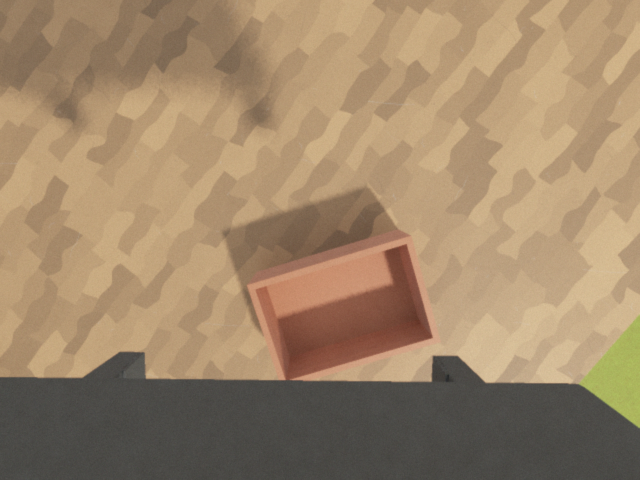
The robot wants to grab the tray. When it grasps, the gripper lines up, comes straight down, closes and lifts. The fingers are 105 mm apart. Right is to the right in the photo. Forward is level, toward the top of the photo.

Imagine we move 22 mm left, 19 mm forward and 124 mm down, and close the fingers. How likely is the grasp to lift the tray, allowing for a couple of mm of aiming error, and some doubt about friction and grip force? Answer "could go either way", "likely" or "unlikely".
could go either way

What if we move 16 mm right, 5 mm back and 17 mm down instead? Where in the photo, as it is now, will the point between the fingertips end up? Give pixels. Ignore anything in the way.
(330, 362)

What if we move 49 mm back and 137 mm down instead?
(303, 348)

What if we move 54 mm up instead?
(271, 477)

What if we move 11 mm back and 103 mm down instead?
(301, 312)

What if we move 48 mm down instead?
(296, 325)

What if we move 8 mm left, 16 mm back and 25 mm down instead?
(274, 379)

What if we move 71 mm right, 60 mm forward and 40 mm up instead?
(559, 214)

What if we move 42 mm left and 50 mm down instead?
(212, 324)
